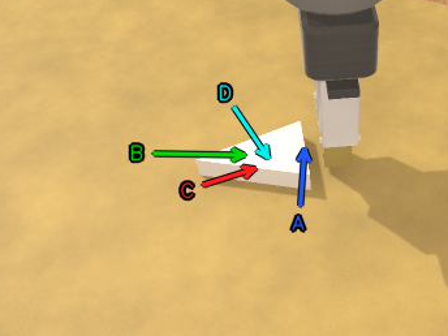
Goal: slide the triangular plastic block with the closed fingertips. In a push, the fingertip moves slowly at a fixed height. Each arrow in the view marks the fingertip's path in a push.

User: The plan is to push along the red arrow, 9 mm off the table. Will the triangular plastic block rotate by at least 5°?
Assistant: Yes.
